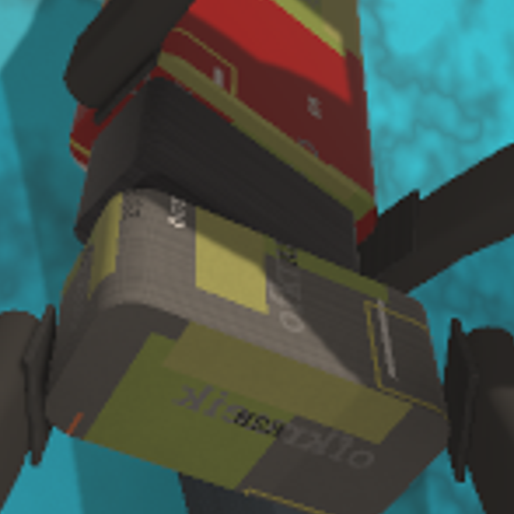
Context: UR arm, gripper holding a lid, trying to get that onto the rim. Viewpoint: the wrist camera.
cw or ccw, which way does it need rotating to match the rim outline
cw

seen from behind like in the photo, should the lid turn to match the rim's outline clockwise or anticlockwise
clockwise

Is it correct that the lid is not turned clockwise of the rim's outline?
Yes

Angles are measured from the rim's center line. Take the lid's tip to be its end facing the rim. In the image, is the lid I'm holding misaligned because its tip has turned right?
No

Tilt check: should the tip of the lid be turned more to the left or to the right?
right

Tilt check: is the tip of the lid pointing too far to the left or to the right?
left

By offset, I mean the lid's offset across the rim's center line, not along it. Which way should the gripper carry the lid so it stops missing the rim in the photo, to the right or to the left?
It should carry it to the left.

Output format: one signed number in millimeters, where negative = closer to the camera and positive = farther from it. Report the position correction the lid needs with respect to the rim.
6.3

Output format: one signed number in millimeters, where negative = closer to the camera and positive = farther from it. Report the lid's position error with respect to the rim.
-6.3

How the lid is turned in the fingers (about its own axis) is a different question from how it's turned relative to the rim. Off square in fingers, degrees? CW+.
+27.0°

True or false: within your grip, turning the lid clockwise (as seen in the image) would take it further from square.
True
